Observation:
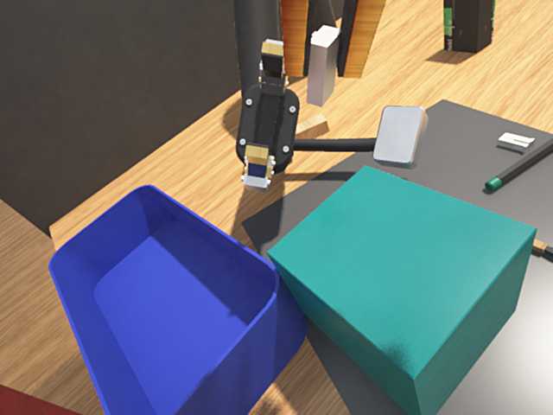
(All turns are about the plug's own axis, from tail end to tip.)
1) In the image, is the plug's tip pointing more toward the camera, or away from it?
away
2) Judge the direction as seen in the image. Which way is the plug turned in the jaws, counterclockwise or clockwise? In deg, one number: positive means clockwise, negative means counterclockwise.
26
